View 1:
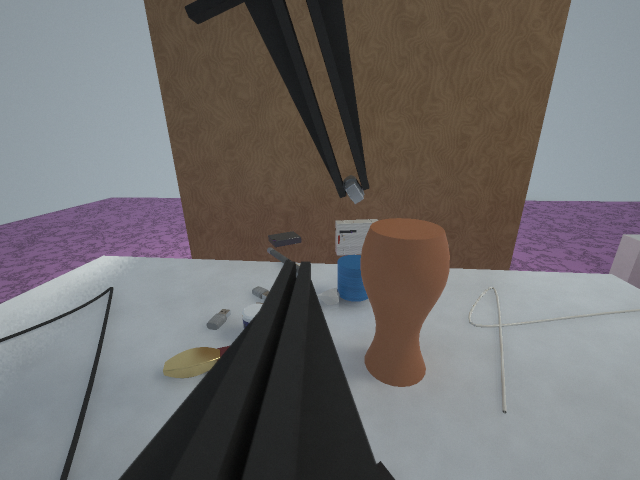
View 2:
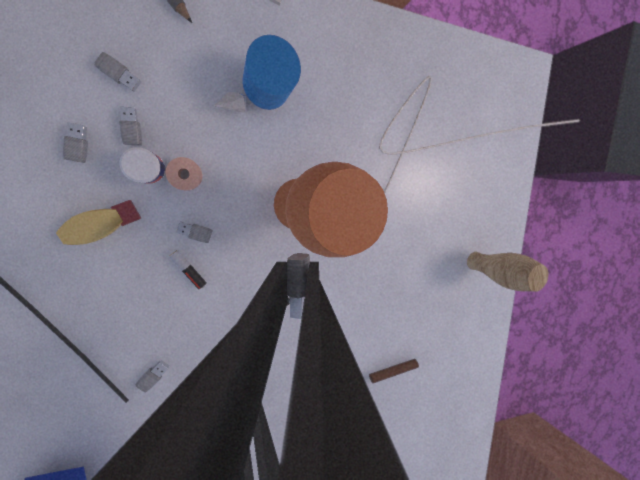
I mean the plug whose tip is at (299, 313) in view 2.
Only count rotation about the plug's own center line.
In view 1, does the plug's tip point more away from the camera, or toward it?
toward

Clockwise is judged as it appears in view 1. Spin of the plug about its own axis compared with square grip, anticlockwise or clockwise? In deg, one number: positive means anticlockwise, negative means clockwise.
15.2

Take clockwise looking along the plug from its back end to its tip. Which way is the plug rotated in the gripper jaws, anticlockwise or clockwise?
clockwise
